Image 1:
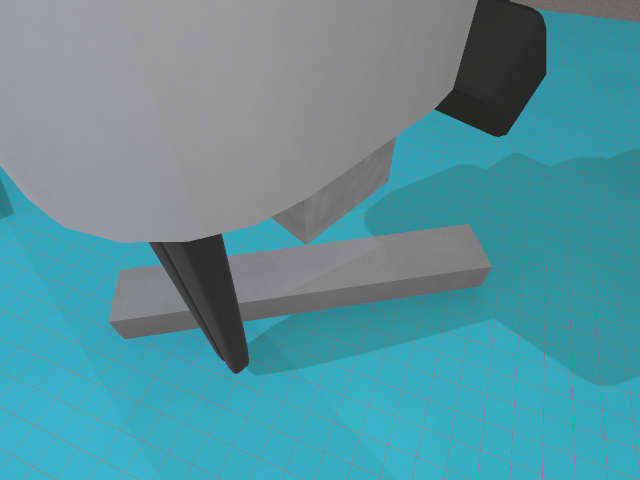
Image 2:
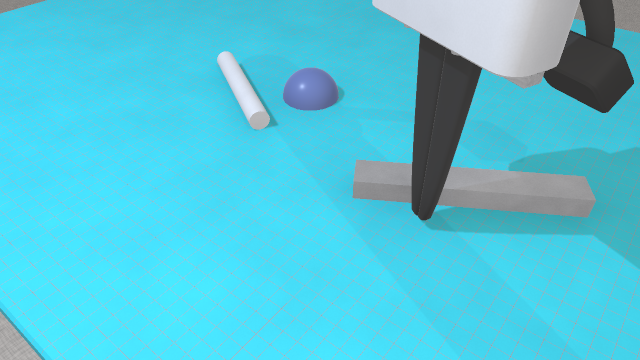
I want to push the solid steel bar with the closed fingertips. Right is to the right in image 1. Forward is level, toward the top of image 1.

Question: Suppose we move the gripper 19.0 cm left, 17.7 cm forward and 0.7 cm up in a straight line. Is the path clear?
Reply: No.
